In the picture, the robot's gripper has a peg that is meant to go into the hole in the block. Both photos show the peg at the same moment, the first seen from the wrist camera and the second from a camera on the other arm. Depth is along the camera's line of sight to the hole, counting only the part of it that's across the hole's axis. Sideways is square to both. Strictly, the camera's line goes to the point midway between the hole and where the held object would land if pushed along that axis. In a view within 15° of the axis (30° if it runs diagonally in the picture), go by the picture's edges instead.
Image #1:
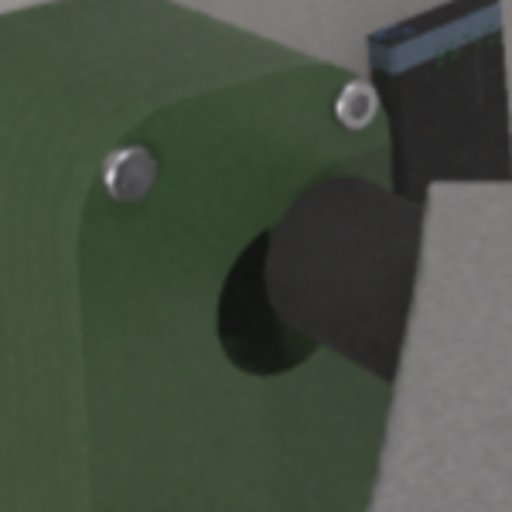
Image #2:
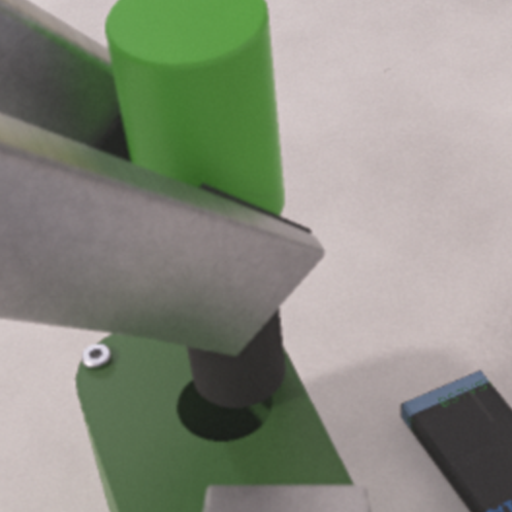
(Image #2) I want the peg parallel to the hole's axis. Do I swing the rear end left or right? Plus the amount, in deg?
right, 1°
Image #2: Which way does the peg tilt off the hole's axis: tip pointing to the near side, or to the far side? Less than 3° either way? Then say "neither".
neither
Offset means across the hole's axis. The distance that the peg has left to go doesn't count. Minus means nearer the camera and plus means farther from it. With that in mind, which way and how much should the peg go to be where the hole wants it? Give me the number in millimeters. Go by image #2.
-5.2 mm
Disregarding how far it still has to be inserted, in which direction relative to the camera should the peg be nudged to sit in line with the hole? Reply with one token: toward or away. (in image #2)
toward
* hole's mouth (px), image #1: (284, 297)
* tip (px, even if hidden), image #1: (319, 246)
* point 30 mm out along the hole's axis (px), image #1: (484, 403)
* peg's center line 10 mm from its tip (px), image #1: (380, 279)
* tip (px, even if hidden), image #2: (240, 378)
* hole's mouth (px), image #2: (224, 404)
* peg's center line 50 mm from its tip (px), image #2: (207, 156)
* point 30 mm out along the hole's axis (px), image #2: (207, 280)
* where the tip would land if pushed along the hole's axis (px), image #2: (240, 379)
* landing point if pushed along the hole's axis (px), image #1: (317, 246)
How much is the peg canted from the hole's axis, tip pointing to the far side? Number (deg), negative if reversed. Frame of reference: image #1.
+1
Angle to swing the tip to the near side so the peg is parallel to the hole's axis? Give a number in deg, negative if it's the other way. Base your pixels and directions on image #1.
+1
